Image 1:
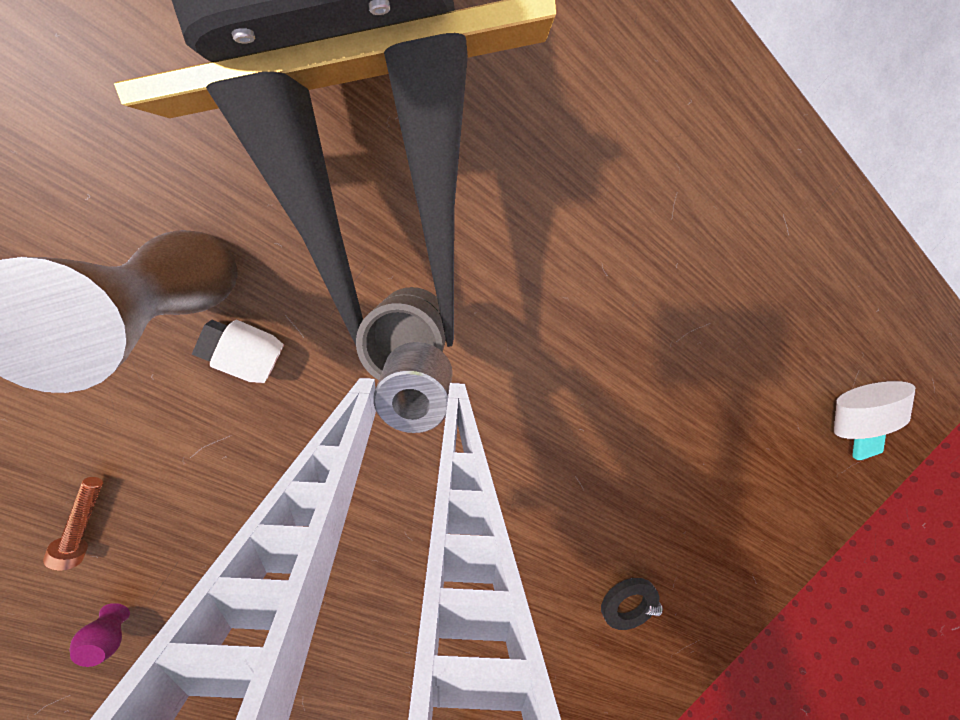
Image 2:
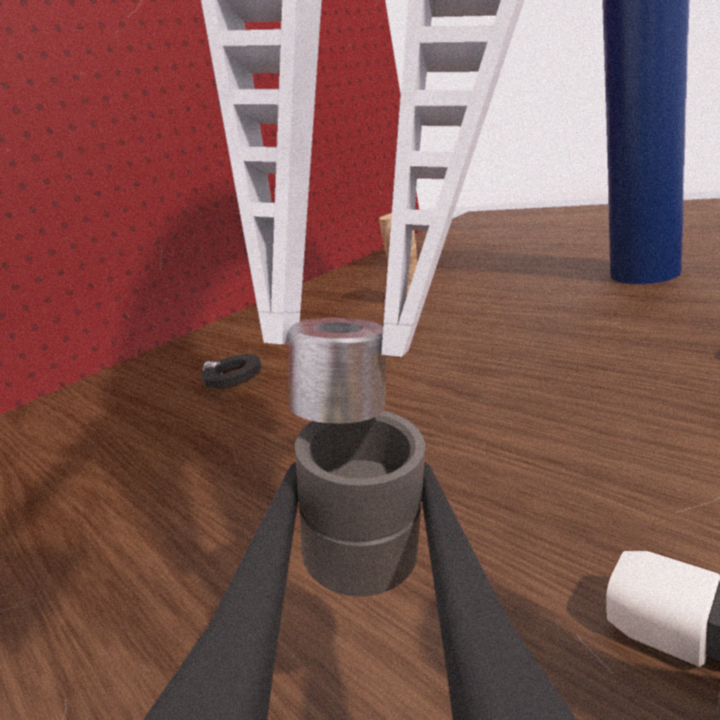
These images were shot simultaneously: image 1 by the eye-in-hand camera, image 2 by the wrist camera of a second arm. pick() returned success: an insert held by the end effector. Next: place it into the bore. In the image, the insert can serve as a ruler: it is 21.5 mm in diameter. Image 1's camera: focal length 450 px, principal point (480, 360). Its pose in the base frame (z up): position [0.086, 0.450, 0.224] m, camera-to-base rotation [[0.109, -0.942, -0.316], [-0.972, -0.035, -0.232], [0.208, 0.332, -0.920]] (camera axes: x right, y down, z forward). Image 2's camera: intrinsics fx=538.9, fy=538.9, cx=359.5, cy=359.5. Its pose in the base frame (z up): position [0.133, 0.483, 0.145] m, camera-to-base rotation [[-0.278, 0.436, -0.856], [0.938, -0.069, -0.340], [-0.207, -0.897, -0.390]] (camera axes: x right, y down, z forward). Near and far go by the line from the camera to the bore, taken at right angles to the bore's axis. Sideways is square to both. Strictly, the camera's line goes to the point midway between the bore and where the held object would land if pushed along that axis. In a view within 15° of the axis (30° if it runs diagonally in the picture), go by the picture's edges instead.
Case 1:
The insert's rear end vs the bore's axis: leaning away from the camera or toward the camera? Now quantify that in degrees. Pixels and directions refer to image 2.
10.9 deg away
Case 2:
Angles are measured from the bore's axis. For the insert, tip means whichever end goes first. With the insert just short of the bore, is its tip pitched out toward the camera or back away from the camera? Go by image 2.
Out toward the camera
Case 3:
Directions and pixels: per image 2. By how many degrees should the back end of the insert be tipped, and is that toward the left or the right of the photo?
2.0°, toward the left.
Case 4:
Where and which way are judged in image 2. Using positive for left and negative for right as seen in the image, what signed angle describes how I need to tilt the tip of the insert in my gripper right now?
-2.0°
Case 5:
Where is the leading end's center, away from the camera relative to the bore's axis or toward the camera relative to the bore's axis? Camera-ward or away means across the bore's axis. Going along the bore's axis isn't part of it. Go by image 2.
Away
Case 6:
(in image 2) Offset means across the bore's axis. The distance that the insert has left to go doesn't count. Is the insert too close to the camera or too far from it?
Too far
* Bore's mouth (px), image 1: (399, 346)
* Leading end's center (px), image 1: (418, 372)
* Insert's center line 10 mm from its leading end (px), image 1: (414, 389)
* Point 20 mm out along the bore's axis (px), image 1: (386, 366)
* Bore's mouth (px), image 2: (359, 442)
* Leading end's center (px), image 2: (337, 404)
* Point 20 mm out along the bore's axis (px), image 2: (359, 359)
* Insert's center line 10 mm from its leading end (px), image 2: (337, 362)
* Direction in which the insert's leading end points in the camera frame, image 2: [-0.03, 0.96, 0.28]
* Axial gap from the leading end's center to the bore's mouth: 4.4 mm
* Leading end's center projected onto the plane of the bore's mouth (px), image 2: (337, 421)
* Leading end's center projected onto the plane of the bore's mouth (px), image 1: (420, 367)
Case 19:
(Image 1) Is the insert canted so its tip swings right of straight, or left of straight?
Left
